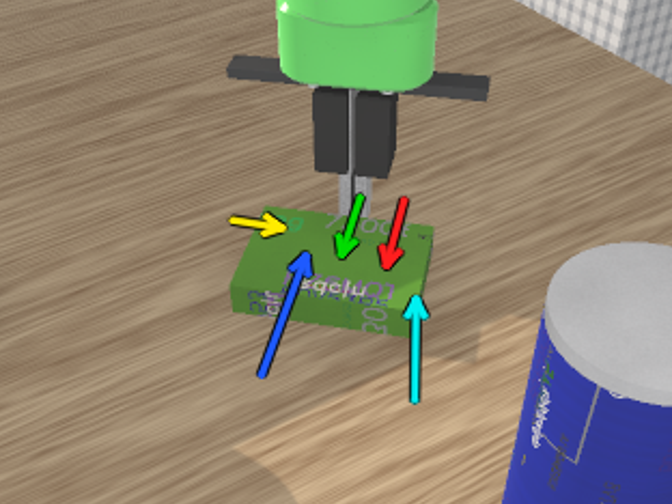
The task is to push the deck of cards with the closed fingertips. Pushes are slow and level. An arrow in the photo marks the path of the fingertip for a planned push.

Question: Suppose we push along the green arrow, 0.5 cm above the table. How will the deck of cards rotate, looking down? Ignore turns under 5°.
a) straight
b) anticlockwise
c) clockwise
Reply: a
